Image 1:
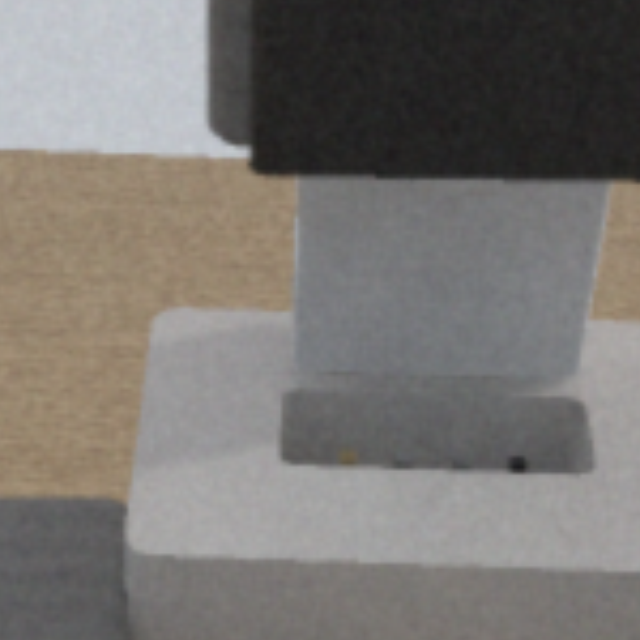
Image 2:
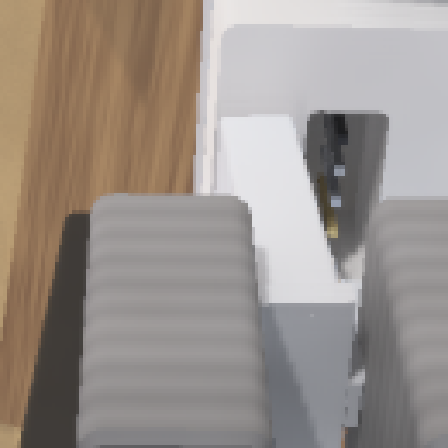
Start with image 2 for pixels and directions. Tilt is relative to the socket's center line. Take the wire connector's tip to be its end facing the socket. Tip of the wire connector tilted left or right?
Left

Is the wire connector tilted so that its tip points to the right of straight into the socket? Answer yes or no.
no

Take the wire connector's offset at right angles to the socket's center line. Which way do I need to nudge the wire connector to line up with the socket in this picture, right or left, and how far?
Right, 6.0 mm

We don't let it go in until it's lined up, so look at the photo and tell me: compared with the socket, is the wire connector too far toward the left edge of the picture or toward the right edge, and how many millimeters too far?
Toward the left edge, 6.0 mm

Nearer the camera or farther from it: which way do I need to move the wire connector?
Farther from it.

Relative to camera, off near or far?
Near

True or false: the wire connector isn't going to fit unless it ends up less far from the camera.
False
